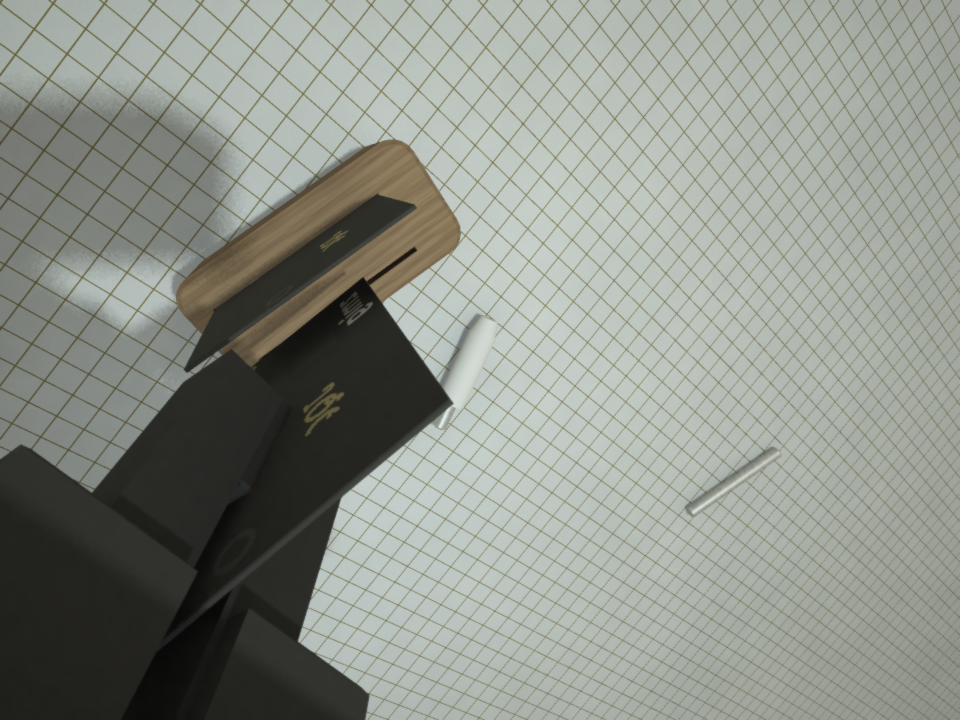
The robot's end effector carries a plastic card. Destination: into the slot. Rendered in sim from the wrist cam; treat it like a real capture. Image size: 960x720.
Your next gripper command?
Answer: Twist the plastic card 3 degrees clockwise, as seen from its tail end. Move the plastic card 0.0165 m right and 0.0052 m toward the top of the picture. Then slide it straight in.
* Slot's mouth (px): (339, 304)
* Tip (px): (279, 346)
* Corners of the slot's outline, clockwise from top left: (261, 357), (412, 248), (415, 252), (264, 361)
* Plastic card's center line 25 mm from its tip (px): (277, 379)
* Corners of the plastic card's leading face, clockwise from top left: (195, 411), (358, 280), (361, 282), (198, 414)
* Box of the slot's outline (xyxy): [261, 248, 415, 361]
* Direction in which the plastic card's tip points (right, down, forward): [-0.31, -0.29, 0.90]
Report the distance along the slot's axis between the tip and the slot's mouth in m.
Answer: Unclear from nearly end-on: probably 0.0140 to 0.0320 m. A look from the side would help.
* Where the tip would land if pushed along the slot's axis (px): (280, 326)
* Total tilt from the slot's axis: 0 degrees
